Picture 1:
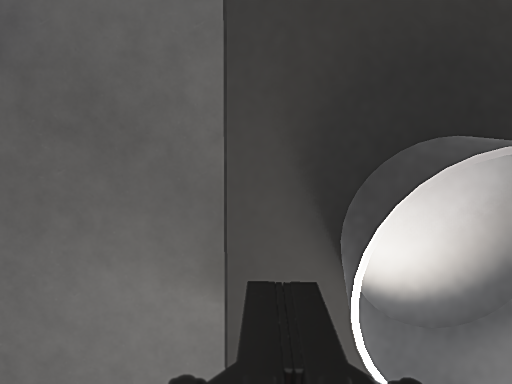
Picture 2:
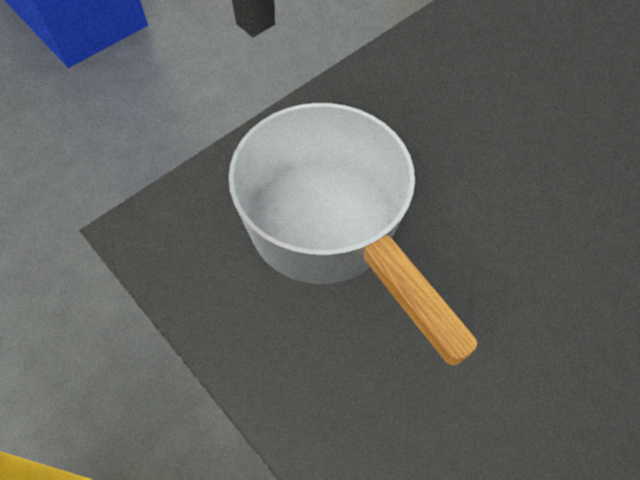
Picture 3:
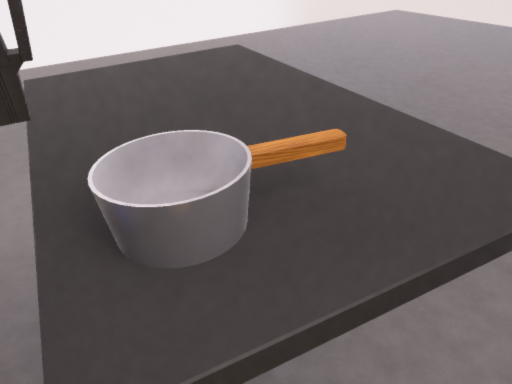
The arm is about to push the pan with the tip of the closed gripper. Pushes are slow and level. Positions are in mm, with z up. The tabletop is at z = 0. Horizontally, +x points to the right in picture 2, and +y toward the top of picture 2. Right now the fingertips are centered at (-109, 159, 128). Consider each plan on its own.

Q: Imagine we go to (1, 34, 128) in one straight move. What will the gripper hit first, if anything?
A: Nothing

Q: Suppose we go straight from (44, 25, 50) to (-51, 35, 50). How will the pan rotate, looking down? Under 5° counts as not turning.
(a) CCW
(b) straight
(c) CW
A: c

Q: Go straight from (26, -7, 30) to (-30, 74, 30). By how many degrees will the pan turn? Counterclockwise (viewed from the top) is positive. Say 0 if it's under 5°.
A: 24
